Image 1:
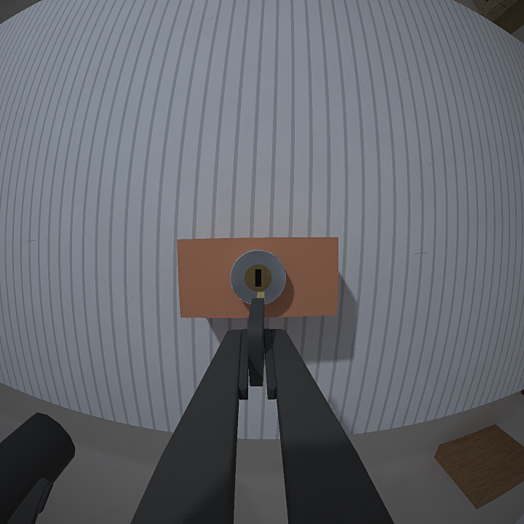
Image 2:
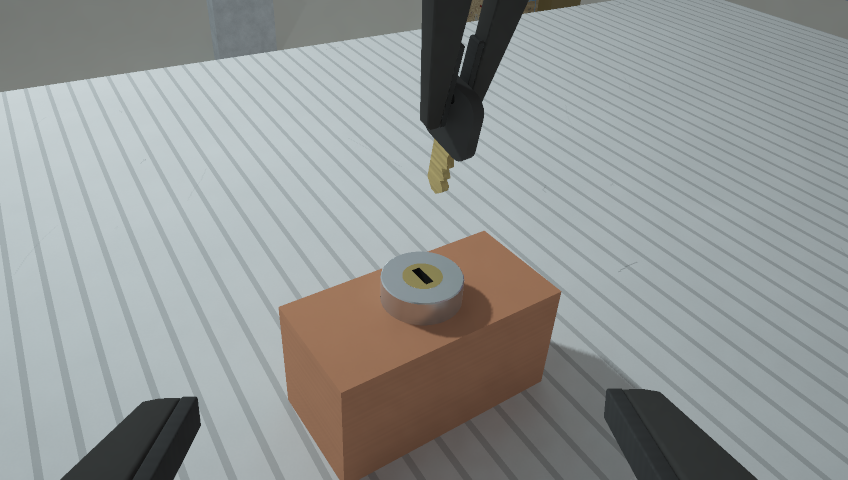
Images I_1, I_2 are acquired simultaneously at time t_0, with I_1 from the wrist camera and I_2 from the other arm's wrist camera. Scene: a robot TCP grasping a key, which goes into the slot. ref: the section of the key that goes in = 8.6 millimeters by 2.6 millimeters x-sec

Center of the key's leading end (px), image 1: (261, 298)
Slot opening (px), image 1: (258, 278)
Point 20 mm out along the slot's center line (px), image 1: (258, 283)
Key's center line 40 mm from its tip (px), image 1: (255, 360)
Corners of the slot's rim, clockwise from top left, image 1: (254, 269), (261, 269), (261, 286), (255, 286)
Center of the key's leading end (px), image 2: (436, 190)
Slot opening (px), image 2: (422, 275)
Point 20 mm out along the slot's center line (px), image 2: (425, 230)
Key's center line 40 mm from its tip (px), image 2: (457, 86)
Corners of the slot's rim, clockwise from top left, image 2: (411, 270), (419, 267), (433, 281), (426, 284)
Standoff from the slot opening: 37.5 mm
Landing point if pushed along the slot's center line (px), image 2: (430, 280)
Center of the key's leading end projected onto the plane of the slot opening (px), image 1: (259, 284)
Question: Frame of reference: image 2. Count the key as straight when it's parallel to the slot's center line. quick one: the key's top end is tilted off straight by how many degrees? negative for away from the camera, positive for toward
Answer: +13°
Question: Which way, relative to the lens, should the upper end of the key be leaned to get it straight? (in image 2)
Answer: Away from the lens
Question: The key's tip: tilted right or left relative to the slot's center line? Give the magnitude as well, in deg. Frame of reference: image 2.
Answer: Left, 5°
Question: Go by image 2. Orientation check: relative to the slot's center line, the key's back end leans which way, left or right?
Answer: Right
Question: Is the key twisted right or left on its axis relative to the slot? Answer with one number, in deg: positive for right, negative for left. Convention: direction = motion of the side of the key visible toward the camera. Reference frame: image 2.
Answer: 0
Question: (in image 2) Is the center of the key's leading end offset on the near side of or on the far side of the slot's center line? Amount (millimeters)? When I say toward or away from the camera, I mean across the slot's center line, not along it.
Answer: Near side, 2.4 mm
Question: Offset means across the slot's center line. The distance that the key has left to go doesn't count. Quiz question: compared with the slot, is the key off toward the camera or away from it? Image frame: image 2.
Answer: Toward it
